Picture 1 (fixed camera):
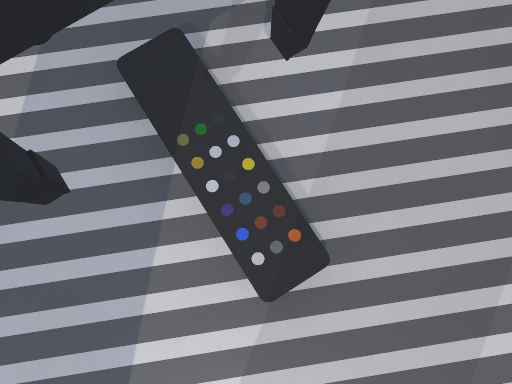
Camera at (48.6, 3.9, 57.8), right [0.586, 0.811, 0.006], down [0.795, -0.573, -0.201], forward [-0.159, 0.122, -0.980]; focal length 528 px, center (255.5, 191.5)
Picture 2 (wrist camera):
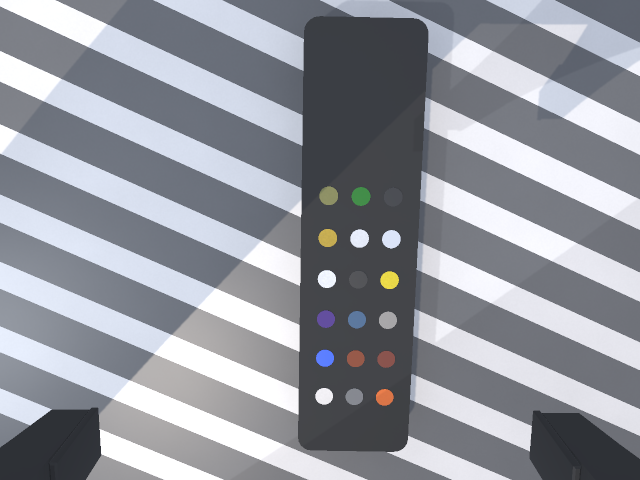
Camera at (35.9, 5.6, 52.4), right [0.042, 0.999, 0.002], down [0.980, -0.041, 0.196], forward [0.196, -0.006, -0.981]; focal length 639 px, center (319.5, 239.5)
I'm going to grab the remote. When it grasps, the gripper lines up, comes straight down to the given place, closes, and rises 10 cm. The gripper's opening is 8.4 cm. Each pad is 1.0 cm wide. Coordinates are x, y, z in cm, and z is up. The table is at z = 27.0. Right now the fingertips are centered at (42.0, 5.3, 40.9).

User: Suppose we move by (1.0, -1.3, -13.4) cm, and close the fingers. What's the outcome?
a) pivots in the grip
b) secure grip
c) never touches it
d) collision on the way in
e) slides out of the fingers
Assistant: d

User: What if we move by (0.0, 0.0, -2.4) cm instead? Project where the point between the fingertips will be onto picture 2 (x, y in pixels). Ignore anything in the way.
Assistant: (316, 382)

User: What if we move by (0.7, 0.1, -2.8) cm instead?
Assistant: (322, 401)

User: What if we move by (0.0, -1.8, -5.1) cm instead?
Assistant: (249, 343)
